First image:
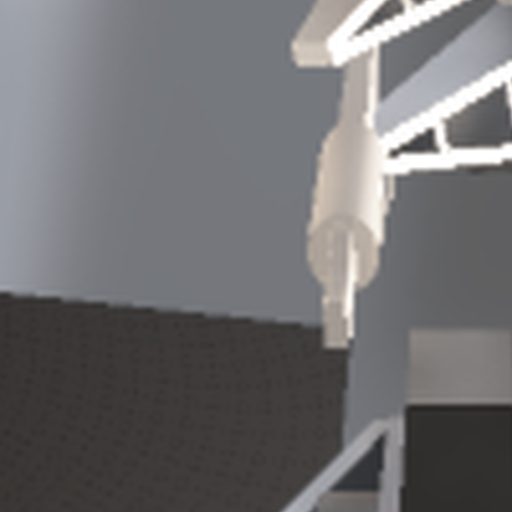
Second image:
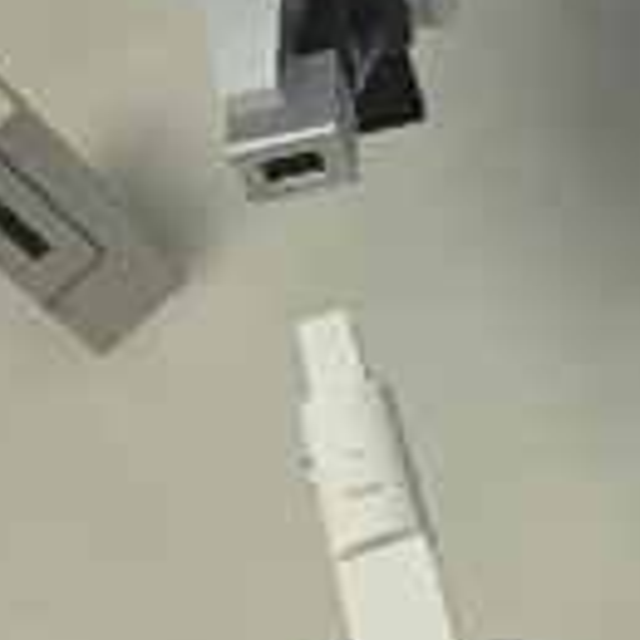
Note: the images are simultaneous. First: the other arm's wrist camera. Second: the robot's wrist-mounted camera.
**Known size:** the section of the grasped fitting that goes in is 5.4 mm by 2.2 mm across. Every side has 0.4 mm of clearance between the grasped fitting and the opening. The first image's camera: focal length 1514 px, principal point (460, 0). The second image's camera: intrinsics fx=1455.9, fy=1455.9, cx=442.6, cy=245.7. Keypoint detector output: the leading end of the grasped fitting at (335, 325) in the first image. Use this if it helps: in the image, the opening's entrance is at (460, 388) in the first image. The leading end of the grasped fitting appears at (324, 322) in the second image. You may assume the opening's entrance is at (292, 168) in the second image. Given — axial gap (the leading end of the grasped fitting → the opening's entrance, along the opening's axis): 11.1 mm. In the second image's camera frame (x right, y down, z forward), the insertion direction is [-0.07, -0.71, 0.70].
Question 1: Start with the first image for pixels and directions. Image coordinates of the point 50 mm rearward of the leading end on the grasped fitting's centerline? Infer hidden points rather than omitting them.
(363, 64)
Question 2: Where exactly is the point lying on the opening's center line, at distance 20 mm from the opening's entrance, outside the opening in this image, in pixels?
(460, 280)
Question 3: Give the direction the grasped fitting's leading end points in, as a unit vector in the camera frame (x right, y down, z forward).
[0.01, 0.43, -0.90]
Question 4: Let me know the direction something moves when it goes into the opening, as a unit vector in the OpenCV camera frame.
[0.00, 0.27, -0.96]
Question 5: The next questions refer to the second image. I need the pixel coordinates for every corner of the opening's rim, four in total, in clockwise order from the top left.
(258, 164), (318, 151), (326, 171), (267, 184)
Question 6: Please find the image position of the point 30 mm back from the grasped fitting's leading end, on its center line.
(387, 570)
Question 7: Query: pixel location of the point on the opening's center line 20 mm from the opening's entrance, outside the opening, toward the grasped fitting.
(291, 317)
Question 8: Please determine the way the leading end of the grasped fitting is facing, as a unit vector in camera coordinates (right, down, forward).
[-0.24, -0.67, 0.70]
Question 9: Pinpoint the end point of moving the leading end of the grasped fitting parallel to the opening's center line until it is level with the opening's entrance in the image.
(323, 243)
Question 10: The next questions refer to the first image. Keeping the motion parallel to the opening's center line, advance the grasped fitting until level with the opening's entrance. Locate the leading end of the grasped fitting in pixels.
(325, 390)
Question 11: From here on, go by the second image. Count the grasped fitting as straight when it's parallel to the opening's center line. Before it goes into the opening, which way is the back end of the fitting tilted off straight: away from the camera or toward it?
The back end is tilted 2° toward the camera.
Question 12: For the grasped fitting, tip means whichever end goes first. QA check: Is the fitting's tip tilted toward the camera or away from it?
The tip is tilted 2° away from the camera.
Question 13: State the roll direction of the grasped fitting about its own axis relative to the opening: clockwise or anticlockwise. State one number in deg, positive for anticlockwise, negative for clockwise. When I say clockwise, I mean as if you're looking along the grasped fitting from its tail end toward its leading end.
0
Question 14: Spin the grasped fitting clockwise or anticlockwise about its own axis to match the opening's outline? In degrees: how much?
0°
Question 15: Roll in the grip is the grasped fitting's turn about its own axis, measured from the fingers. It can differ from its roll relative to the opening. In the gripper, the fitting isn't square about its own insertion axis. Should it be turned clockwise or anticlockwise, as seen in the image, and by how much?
clockwise, 14°
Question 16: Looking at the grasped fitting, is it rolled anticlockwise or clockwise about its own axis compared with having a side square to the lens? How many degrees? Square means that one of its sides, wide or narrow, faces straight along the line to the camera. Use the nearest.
Hard to tell from this view: probably between 15° clockwise and 15° anticlockwise. I'd look again from closer, or from another side.
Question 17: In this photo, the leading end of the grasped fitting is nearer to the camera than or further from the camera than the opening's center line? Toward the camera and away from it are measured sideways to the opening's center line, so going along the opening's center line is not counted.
Further
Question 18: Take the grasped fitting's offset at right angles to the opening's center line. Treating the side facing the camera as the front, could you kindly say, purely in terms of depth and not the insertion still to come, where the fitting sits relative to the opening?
Behind it
